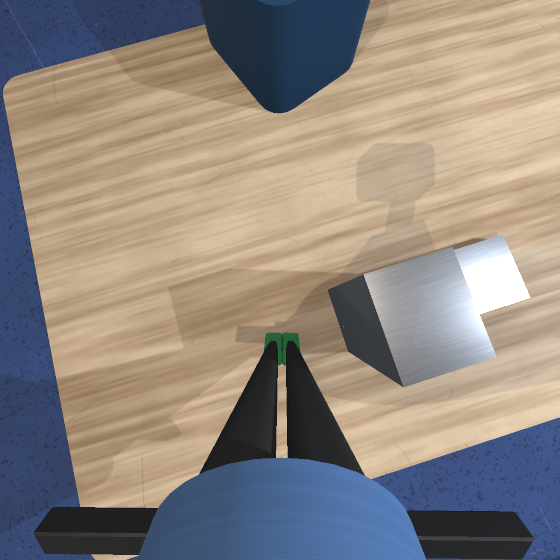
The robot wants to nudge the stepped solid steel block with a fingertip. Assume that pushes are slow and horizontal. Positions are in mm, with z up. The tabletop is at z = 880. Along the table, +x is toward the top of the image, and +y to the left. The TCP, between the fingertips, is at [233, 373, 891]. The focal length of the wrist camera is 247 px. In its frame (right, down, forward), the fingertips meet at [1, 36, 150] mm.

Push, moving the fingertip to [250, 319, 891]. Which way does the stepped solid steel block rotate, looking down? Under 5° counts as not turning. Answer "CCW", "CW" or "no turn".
no turn

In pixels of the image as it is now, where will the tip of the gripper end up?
[370, 311]

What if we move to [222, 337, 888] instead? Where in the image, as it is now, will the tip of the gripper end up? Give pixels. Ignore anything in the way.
[341, 358]

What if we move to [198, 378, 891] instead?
[274, 400]

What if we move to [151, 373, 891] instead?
[282, 487]
